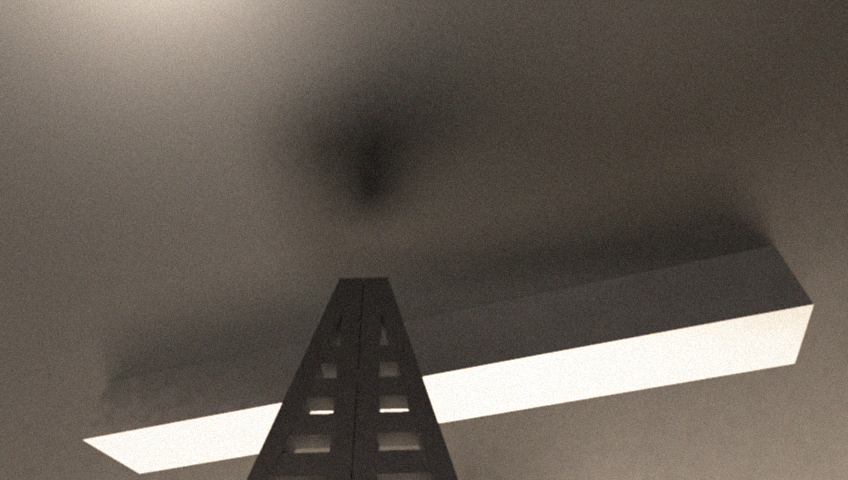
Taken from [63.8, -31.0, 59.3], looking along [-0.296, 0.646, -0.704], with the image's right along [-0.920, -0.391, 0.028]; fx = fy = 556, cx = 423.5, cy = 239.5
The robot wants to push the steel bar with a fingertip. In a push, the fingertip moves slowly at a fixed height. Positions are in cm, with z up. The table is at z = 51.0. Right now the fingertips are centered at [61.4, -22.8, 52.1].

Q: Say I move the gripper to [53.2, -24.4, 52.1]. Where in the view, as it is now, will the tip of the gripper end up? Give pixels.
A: [735, 328]

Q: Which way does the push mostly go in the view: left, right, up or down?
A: right

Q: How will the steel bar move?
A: It slides, and turns clockwise by about 10° (seen from above).
